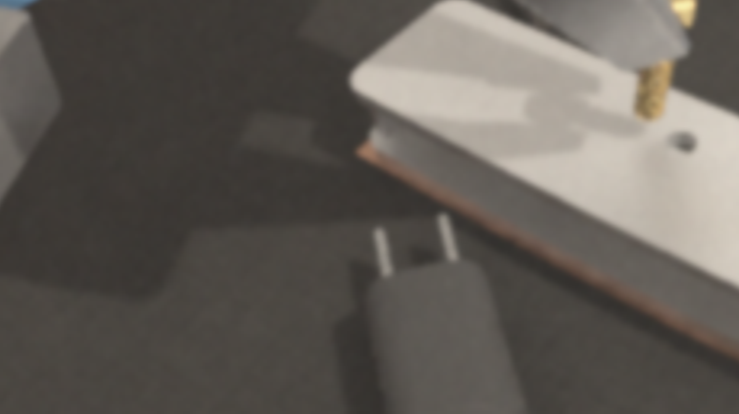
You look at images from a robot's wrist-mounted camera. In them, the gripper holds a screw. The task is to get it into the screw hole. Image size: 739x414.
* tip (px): (648, 111)
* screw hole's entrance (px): (680, 143)
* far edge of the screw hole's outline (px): (678, 131)
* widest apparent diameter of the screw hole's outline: 35 px
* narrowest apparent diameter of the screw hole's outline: 24 px
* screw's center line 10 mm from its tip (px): (654, 71)
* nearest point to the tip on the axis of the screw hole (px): (678, 123)
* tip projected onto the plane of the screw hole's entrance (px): (650, 131)
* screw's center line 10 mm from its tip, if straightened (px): (643, 71)
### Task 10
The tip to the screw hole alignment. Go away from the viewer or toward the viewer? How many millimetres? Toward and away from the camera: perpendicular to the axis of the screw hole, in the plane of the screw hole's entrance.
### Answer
toward, 4.1 mm
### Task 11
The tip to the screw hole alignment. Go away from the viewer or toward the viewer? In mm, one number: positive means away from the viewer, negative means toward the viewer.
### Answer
-4.1
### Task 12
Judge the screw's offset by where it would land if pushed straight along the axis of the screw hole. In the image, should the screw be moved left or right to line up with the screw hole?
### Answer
Right
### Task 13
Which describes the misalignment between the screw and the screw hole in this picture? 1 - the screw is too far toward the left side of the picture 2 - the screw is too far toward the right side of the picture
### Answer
1
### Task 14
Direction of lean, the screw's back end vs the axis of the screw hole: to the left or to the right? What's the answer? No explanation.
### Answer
right
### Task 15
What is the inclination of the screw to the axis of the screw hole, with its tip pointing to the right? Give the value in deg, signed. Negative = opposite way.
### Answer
-12
